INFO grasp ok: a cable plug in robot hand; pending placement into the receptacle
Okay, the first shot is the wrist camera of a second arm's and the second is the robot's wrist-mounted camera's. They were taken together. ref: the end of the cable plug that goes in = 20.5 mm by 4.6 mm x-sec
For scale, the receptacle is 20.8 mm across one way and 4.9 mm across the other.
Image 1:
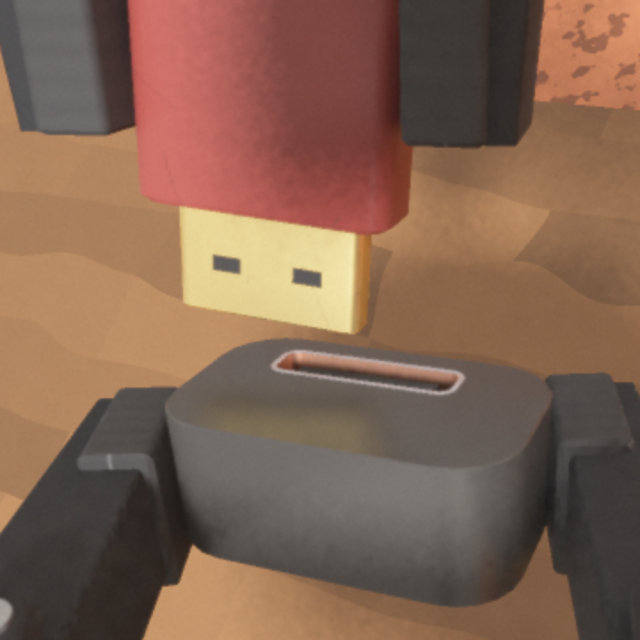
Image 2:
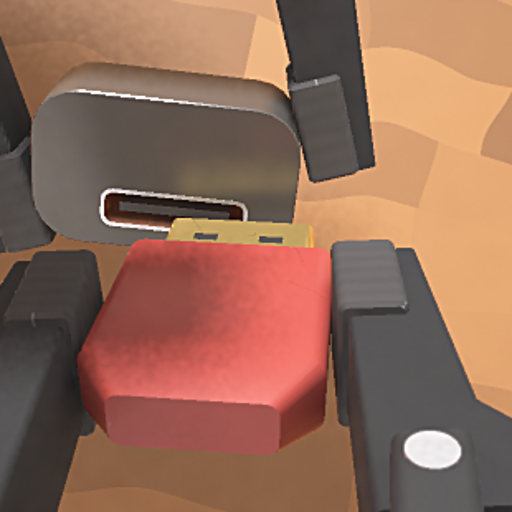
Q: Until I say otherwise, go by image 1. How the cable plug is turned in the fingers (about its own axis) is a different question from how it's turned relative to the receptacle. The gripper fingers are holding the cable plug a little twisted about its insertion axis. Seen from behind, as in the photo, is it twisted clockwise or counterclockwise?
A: Clockwise
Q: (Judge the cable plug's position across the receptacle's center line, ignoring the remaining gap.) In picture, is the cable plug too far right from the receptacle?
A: No
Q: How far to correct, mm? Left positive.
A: -9.5 mm
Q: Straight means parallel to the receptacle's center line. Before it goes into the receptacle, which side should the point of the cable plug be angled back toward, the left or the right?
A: It should be angled back toward the right.
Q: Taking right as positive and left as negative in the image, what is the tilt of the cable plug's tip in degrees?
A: -6°
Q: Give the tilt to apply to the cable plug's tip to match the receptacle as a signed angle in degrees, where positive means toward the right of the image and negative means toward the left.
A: +6°
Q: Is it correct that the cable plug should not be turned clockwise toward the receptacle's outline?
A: No
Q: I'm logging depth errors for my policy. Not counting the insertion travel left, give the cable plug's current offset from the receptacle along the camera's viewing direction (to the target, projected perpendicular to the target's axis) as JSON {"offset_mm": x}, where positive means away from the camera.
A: {"offset_mm": 4.6}
